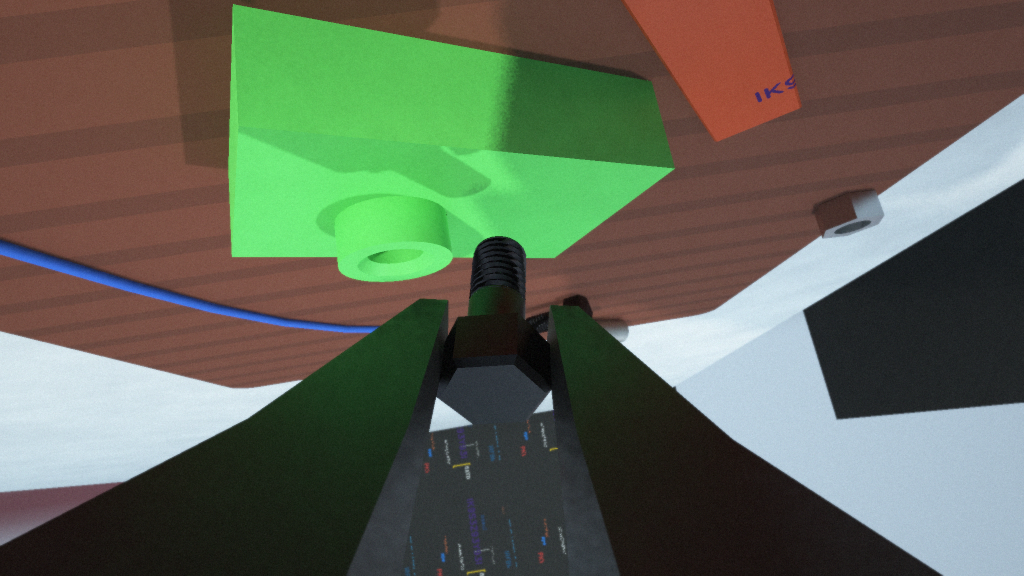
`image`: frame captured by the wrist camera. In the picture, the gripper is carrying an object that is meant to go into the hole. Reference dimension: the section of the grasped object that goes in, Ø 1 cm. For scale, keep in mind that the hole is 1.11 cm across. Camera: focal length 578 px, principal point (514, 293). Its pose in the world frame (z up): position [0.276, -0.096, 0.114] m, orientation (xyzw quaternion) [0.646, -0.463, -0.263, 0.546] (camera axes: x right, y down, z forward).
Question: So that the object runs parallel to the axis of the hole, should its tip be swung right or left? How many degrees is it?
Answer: Left, 11 deg

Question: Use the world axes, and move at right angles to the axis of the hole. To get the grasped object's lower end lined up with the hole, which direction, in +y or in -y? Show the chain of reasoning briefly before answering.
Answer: Move right ≈ -19.7 mm, along [0.38, -0.93, 0.00]
Move away from the camera ≈ 7.7 mm, along [-0.93, -0.38, 0.00]
y: -19.7 × -0.93 + 7.7 × -0.38 = 15.4 mm
Answer: +y

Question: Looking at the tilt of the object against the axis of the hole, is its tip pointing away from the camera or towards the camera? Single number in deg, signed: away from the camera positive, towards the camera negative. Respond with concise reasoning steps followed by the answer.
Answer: If it were straight, the object would be seen about 71° from end-on
It's seen about 39° from end-on
Its back end leans 71 - 39 = 32° towards the camera, so its tip points away from the camera
Answer: 32

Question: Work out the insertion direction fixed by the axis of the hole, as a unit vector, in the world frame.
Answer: [0.00, 0.00, -1.00]

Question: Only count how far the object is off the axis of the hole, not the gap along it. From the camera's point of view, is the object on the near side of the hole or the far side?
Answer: The near side.

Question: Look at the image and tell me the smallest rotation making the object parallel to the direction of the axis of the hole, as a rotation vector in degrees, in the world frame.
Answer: [22, -24, 0]

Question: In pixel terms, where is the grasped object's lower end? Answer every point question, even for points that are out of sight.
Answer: (499, 255)

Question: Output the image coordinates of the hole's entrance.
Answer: (396, 263)

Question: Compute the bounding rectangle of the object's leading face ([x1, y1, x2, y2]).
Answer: [474, 235, 525, 274]

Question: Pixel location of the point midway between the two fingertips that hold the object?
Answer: (498, 321)

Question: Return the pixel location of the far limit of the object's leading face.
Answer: (498, 274)

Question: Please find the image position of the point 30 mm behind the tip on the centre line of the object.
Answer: (492, 383)

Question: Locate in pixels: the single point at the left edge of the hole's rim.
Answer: (368, 267)

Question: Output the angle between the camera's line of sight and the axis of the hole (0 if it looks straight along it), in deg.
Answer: 70 deg

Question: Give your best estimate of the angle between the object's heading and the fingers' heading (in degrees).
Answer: 22 deg

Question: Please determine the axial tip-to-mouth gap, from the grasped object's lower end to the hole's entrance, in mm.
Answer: 4.0 mm

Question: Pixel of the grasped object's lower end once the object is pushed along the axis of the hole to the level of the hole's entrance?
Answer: (496, 235)

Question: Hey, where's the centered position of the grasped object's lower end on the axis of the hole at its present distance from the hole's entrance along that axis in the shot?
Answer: (399, 282)
